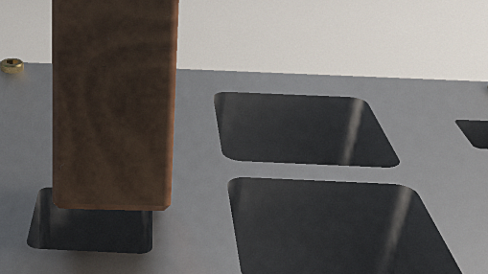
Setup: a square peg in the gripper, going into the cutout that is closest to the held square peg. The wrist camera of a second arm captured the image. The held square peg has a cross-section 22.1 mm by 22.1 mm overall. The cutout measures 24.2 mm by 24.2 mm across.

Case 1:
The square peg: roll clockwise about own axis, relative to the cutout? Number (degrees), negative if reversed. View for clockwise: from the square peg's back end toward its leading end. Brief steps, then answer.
Across its leading end, its midline runs from [63, 198] to [162, 200]
Matched to the cutout, that would run from [63, 198] to [162, 200]
So it's rolled about 0°
Answer: 0
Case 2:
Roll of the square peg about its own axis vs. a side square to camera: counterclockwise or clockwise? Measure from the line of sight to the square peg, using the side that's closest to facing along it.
clockwise
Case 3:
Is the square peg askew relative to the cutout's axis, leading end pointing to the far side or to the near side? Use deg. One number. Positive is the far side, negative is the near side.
-19
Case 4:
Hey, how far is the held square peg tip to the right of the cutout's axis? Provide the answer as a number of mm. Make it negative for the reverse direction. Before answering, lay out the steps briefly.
Leading end at [113, 199], cutout at [92, 218]
Gap along the axis ≈ 4.5 mm
Pushed straight in, it lands at [112, 218]
Its miss has a component of 19.8 px right
Scale that way ≈ 4.97 px/mm
Offset = 19.8 / 4.97 = 4.0 mm
Answer: +4.0
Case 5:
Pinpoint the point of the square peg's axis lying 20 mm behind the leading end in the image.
[114, 96]
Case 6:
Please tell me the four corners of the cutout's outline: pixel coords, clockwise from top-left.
[39, 186], [152, 191], [152, 254], [24, 248]
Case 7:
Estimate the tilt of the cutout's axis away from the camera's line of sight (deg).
59
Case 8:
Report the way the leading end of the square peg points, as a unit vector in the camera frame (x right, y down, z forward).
[-0.01, 0.96, 0.28]
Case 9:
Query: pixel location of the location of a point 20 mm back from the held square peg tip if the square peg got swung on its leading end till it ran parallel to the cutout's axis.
[116, 104]
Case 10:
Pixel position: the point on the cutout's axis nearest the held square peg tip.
[92, 198]
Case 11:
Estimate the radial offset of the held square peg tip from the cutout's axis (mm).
4.0
